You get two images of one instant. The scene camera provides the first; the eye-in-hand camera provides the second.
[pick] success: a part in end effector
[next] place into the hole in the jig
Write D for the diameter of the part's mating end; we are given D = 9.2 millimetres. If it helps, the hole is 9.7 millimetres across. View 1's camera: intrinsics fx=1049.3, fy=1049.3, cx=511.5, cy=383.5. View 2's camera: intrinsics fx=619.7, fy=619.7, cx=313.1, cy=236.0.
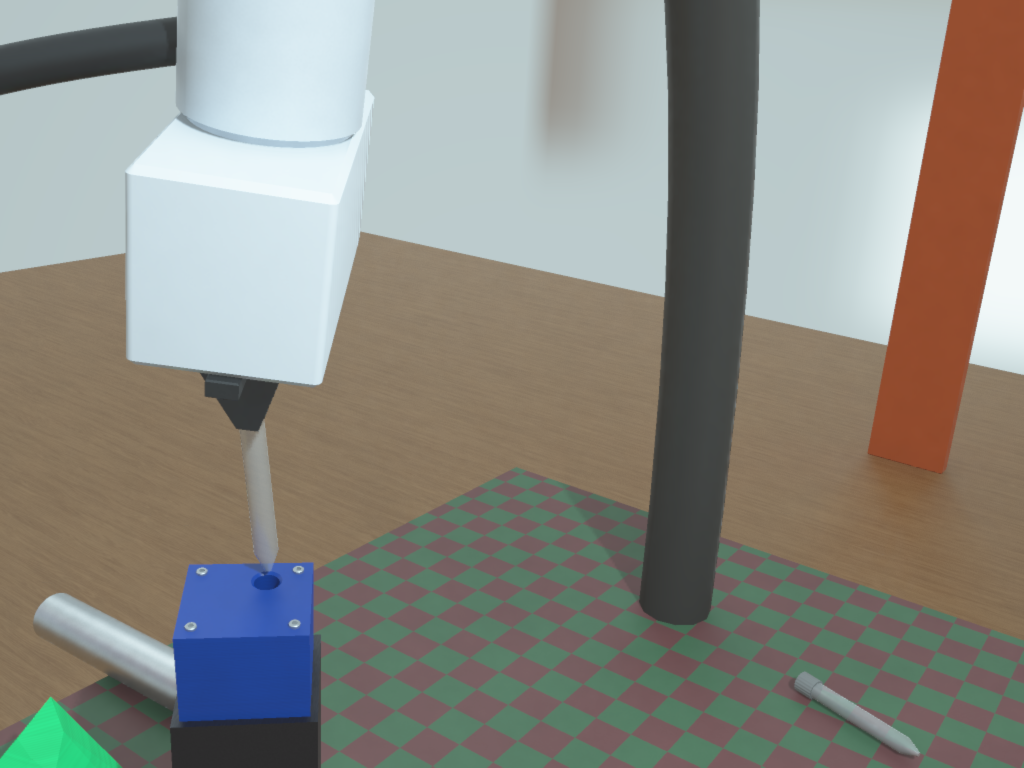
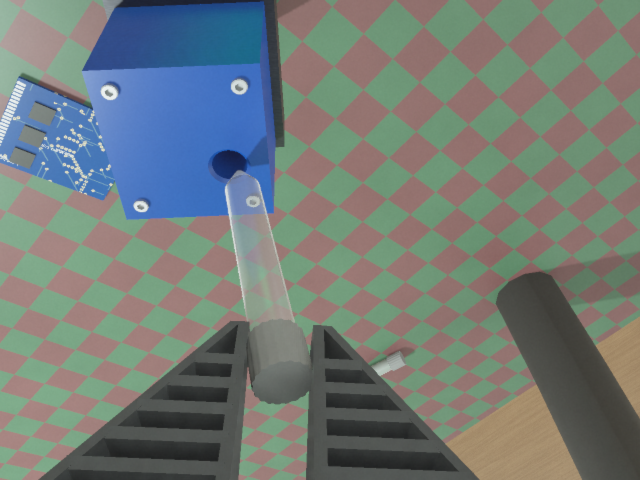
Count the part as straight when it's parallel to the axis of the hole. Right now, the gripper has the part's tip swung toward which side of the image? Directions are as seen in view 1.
Right
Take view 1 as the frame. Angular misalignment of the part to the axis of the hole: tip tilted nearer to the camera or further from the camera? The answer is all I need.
Nearer
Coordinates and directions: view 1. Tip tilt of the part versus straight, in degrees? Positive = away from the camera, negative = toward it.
-10°
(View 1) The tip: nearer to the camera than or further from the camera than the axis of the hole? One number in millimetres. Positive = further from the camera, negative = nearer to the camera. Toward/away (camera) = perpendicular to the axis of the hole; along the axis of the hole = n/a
2.7
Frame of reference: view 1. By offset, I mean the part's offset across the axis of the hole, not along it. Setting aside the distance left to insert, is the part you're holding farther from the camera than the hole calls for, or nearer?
Farther
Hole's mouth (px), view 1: (266, 580)
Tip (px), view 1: (268, 570)
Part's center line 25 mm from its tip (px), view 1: (261, 510)
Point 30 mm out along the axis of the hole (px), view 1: (264, 514)
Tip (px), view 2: (239, 174)
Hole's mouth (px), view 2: (229, 167)
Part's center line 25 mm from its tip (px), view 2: (250, 226)
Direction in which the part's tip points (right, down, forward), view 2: [-0.20, -0.58, 0.79]
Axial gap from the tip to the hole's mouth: 2.8 mm
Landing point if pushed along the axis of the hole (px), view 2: (239, 168)
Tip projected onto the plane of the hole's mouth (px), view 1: (268, 576)
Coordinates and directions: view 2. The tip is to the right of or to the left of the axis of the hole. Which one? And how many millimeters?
2.8 mm right
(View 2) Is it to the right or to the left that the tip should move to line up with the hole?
Left
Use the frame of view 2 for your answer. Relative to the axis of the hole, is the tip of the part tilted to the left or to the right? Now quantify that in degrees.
9° left
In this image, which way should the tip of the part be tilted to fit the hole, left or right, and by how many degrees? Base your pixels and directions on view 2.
Right, 9 degrees
